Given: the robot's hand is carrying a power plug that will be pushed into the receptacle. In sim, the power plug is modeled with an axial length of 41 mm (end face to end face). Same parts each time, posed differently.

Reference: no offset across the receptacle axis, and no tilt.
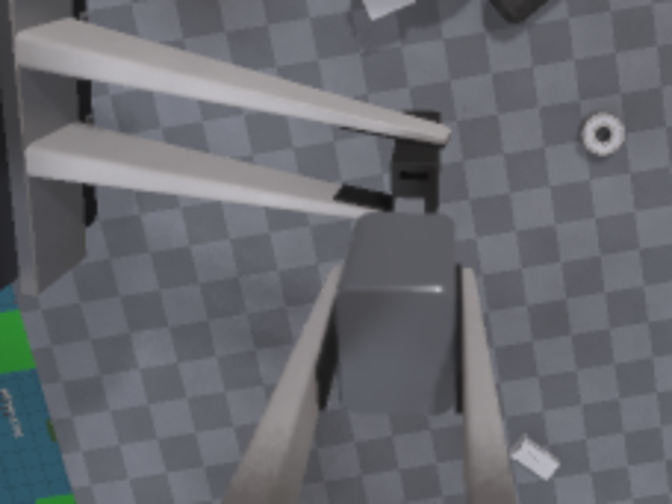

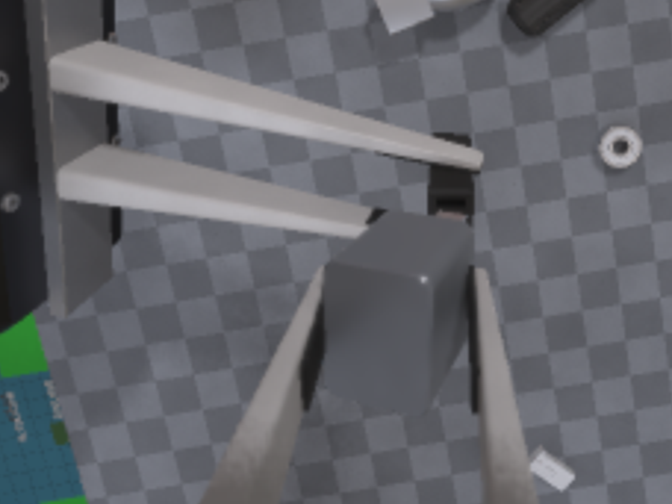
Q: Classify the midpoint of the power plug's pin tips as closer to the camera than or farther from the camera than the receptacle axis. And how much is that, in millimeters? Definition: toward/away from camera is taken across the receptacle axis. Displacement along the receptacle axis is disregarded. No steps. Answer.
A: closer, 2.9 mm
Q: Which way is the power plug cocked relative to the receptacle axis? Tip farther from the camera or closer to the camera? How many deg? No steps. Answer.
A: farther, 8.0°
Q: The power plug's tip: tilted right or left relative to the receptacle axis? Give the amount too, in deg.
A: right, 17.7°
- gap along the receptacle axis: 12.0 mm

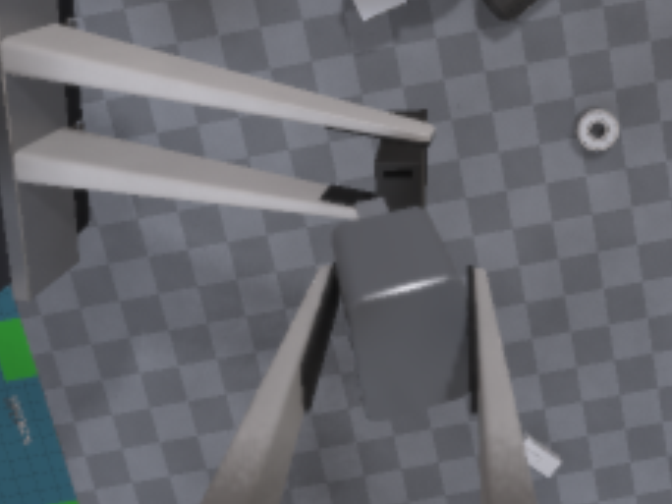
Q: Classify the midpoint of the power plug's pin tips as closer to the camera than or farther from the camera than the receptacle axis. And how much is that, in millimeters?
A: farther, 1.1 mm
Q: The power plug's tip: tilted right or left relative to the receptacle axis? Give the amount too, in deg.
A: left, 15.9°
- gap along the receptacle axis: 13.6 mm

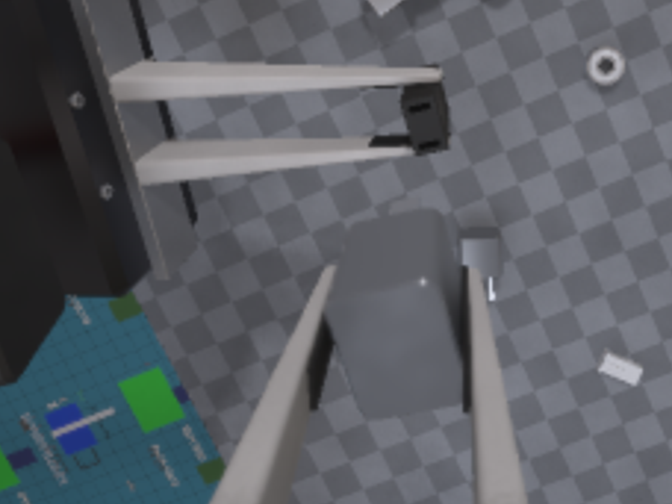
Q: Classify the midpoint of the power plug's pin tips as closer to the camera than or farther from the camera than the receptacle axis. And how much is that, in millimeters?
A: farther, 0.3 mm
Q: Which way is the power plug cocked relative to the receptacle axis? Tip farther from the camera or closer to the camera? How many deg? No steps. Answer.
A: closer, 0.2°
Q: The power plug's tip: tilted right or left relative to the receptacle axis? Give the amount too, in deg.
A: left, 0.1°
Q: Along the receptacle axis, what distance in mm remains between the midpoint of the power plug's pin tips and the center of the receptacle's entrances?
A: Hard to tell from this far: about 47 to 69 mm. A closer look would settle it.

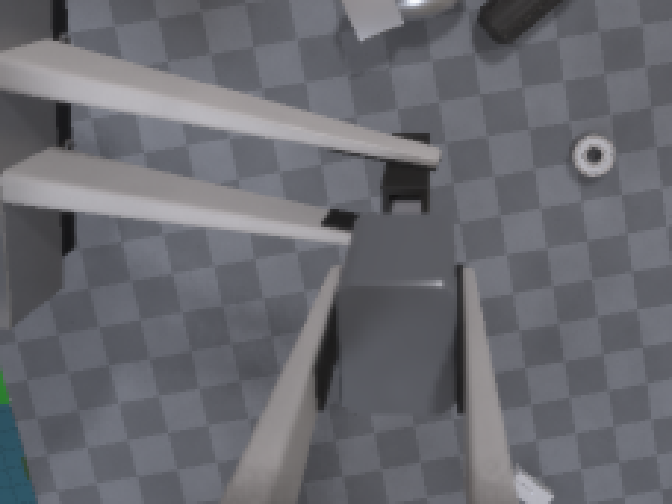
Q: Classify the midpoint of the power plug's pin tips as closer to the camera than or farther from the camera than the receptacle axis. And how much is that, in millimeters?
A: closer, 2.2 mm
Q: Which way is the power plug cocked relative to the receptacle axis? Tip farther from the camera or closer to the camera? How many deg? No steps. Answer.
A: 0.0°
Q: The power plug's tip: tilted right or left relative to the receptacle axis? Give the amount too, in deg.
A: 0.0°
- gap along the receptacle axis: 6.4 mm
